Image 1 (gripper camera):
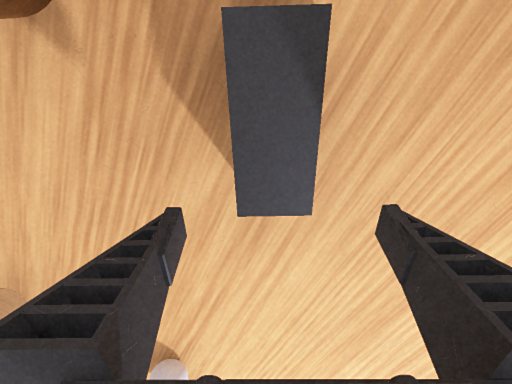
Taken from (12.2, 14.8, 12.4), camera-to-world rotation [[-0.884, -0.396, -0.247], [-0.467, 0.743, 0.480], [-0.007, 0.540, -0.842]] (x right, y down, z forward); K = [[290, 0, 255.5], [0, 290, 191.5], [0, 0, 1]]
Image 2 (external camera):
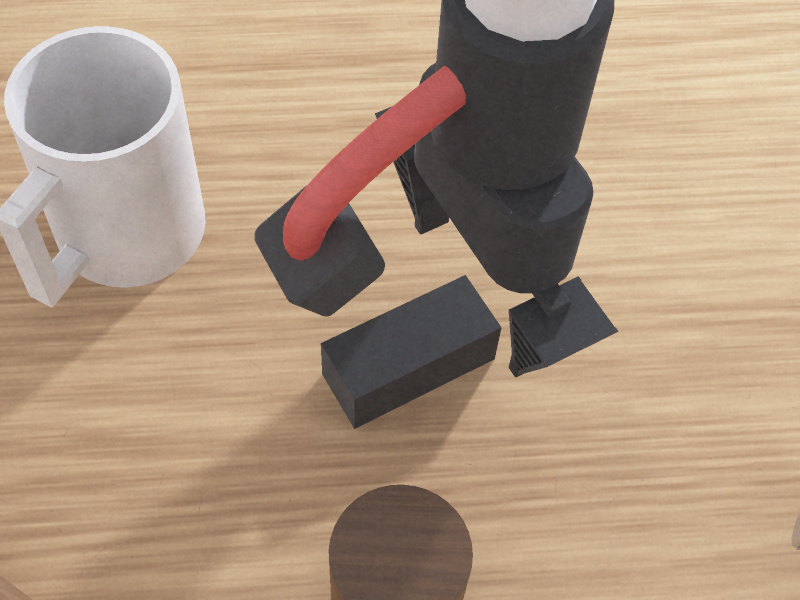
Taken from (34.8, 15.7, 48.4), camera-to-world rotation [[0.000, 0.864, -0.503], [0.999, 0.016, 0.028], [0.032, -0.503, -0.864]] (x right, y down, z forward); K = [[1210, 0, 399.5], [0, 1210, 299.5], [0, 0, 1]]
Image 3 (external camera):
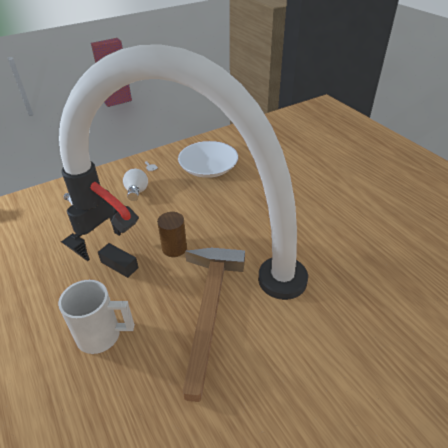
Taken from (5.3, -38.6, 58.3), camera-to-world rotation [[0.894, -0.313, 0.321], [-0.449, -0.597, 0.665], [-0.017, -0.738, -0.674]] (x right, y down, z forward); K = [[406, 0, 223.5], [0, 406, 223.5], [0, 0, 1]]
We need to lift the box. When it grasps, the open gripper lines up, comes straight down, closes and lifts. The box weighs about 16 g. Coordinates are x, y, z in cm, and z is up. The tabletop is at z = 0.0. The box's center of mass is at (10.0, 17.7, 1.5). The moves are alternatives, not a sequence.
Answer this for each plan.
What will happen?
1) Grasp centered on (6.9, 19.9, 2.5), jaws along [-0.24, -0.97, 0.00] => It slips out as the fingers close.
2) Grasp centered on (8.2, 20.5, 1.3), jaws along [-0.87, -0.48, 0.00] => It's held firmly, and lifts cleanly.
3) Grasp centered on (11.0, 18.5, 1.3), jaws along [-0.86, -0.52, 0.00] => It's held firmly, and lifts cleanly.
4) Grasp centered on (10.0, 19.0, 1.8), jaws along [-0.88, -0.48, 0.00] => It's held firmly, and lifts cleanly.
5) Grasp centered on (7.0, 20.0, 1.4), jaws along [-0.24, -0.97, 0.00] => It slips out as the fingers close.
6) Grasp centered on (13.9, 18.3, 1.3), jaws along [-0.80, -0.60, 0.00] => A finger hits the box on the way in.
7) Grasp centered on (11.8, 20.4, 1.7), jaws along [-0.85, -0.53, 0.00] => A finger hits the box on the way in.
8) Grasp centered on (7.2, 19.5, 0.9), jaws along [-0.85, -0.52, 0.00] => It's held firmly, and lifts cleanly.
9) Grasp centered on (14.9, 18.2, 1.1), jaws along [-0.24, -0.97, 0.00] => The fingers miss it, and close on air.
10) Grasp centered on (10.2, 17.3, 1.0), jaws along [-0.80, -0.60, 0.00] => It's held firmly, and lifts cleanly.
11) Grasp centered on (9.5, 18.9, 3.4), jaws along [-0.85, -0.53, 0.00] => The fingers miss it, and close on air.
